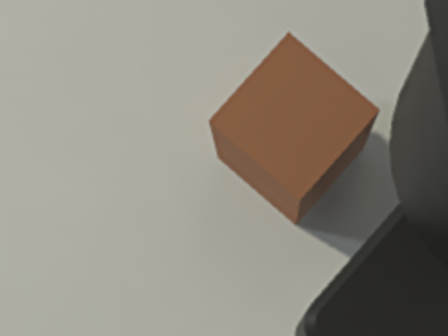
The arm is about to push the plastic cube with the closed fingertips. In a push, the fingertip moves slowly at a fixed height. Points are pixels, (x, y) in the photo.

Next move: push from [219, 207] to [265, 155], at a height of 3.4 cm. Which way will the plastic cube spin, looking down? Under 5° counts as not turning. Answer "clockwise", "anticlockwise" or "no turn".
no turn
